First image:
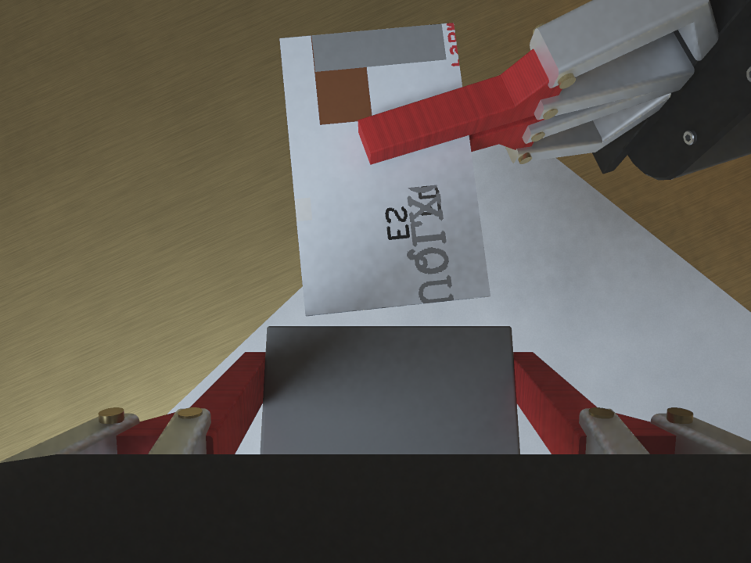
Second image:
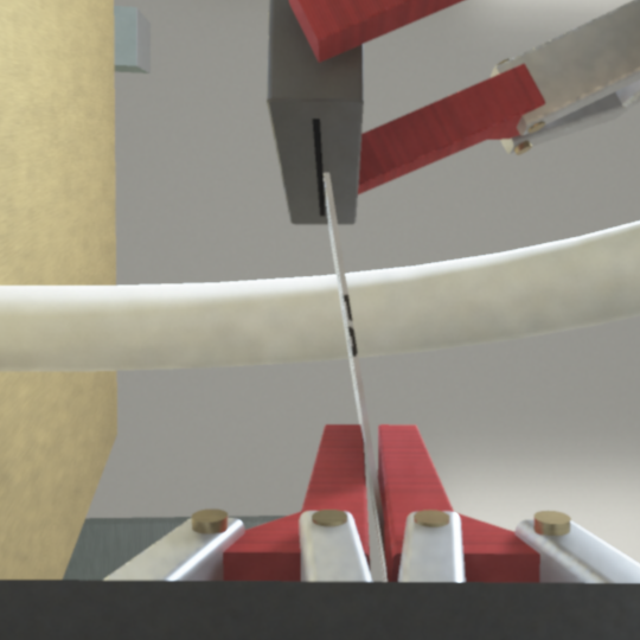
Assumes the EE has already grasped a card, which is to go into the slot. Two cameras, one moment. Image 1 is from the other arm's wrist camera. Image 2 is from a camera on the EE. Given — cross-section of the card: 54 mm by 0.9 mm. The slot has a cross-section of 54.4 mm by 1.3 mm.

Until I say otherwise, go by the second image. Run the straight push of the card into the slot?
No. Tilt the card's tail end 9° left and 6° toward the camera, pivoting on its leading end. Move the card 1.8 mm left and 2.9 mm away from the camera. Then push it straight in.
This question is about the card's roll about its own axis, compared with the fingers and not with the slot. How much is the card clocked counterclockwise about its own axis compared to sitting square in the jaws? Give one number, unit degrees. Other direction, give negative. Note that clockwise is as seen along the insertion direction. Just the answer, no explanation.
-1
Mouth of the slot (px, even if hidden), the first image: [388, 331]
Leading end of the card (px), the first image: [398, 306]
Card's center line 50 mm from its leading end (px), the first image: [379, 142]
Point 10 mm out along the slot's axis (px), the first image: [388, 297]
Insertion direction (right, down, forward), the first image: [0.00, 0.96, -0.29]
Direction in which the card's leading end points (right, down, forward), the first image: [0.11, 0.99, -0.13]
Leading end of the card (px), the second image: [329, 205]
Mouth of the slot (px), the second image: [319, 175]
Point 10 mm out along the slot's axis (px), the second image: [319, 225]
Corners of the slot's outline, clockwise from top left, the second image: [312, 121], [320, 121], [325, 214], [319, 214]
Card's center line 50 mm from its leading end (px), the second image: [370, 471]
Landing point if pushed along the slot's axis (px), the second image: [329, 170]
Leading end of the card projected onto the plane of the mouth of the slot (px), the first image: [398, 329]
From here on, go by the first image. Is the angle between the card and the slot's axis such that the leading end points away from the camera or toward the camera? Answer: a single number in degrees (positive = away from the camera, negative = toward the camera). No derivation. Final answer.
9
